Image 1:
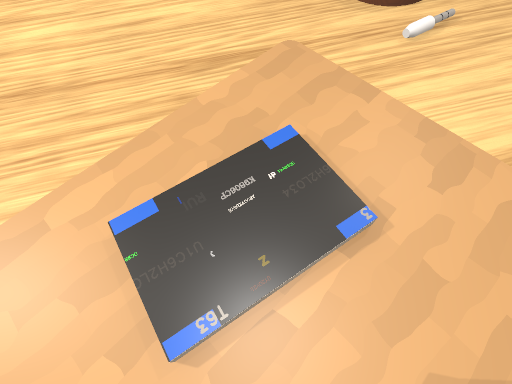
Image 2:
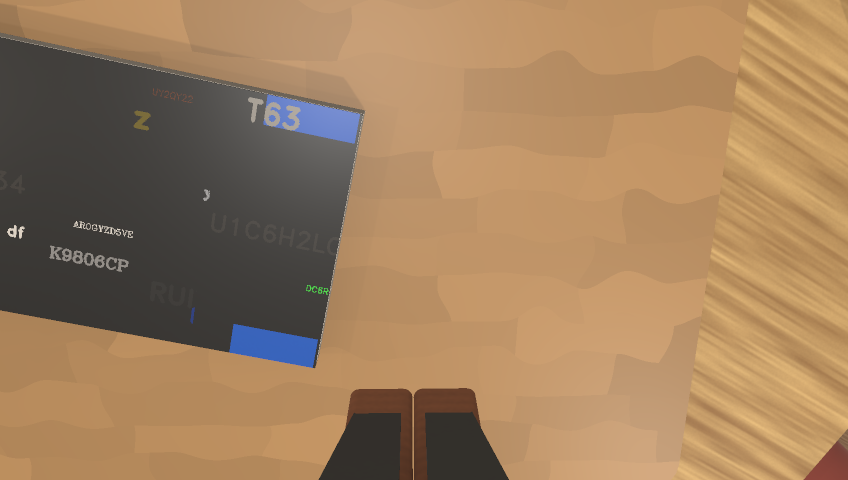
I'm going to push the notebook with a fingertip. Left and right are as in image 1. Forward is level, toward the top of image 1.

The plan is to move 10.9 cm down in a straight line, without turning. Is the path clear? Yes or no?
Yes
